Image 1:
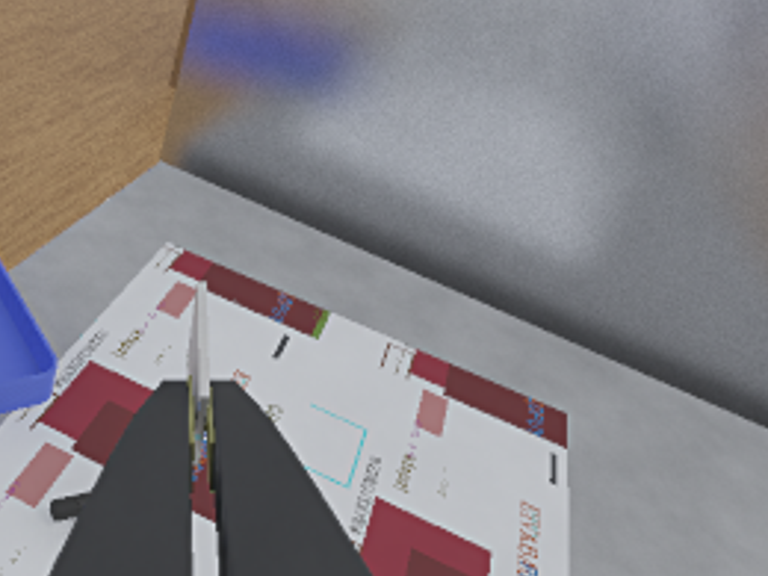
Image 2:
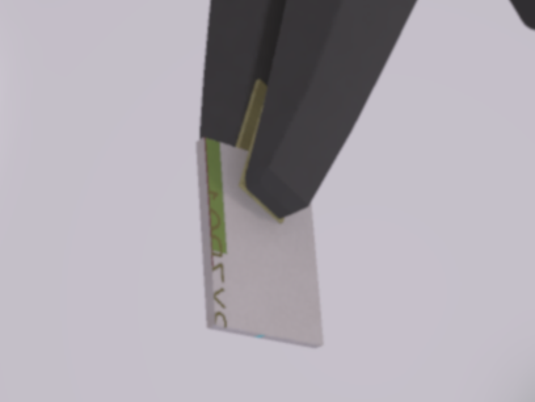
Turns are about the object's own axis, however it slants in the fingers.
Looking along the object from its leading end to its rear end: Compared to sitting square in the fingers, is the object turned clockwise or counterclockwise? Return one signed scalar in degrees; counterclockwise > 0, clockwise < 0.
5

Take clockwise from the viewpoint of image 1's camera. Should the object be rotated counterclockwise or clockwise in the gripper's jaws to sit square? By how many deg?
Counterclockwise, 5°

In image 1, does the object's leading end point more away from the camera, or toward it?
Away
